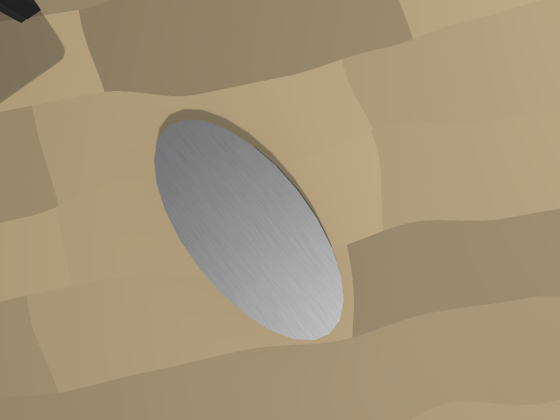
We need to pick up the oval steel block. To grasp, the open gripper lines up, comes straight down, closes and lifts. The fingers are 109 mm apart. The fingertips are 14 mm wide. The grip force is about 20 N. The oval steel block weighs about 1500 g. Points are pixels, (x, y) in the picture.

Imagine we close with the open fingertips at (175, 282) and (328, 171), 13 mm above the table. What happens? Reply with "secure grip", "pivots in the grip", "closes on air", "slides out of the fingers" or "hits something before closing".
secure grip
